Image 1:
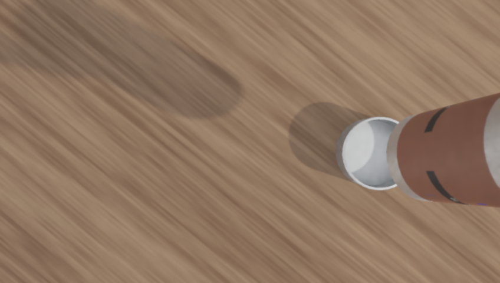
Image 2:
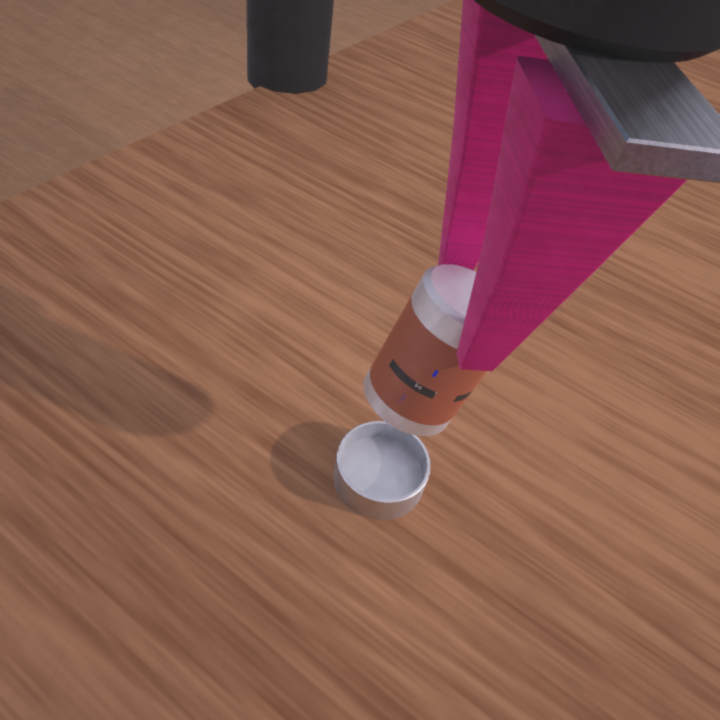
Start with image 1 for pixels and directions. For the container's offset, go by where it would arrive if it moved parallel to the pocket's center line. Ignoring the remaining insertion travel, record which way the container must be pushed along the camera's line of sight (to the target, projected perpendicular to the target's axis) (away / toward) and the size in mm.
Toward, 1.9 mm
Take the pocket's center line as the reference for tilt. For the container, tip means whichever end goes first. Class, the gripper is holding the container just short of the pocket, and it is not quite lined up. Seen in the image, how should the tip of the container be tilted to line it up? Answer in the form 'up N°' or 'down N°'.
up 8°
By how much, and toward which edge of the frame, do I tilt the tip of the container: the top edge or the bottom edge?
8° toward the top edge
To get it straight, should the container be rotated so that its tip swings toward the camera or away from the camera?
Away from the camera
